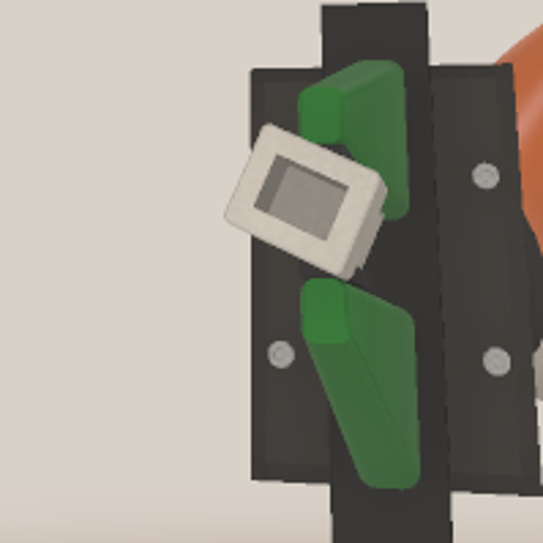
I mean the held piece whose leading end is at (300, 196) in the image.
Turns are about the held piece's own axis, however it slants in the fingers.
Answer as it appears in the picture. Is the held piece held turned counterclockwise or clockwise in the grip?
Clockwise
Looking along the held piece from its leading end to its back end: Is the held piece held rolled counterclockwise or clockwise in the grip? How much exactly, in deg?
Clockwise, 25°
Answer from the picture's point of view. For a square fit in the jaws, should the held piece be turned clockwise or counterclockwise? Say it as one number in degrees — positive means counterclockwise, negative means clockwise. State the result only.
25
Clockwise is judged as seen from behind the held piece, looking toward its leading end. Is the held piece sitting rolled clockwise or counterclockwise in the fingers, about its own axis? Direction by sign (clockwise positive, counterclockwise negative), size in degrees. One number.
-25
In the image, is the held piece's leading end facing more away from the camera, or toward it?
Toward
